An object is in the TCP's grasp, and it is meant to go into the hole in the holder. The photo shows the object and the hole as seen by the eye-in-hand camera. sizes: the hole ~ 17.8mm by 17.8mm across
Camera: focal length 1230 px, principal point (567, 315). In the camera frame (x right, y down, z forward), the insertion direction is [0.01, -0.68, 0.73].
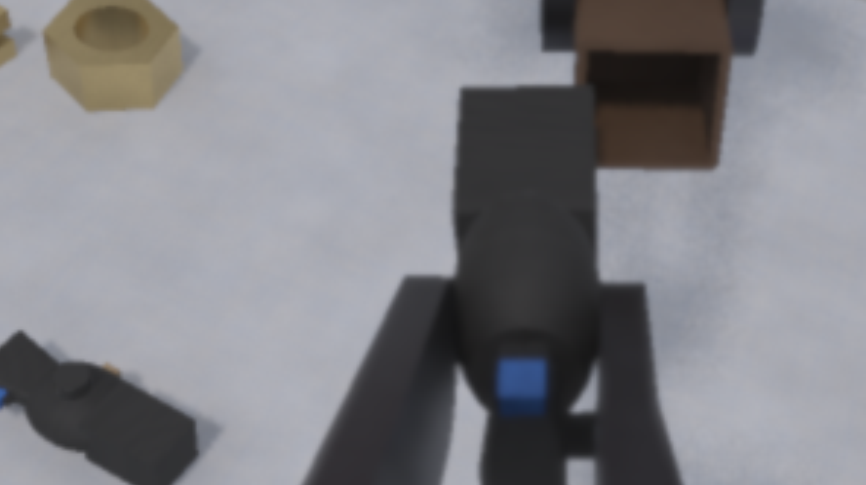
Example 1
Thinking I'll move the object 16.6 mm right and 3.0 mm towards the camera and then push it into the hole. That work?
Not yet. Tilt the object's back end 7° towards the camera, pivoting on its leading end. Then make that move, and slide it straight in.
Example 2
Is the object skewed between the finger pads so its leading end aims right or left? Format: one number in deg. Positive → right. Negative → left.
-3
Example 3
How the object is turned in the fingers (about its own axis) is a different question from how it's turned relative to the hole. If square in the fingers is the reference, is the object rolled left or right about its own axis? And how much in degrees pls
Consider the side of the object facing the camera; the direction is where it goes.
left, 1°
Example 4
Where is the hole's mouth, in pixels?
(649, 108)
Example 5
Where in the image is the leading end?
(528, 133)
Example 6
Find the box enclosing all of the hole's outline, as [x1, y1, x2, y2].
[583, 49, 721, 162]
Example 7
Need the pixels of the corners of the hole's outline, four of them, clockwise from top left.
(586, 49), (721, 52), (709, 162), (583, 160)
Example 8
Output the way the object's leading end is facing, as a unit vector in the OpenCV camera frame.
[-0.02, -0.76, 0.65]
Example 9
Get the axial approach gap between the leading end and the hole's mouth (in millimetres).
1.4 mm
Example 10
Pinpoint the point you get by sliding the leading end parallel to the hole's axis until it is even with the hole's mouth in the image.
(528, 127)
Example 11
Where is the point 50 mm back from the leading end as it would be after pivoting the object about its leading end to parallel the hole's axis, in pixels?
(512, 398)
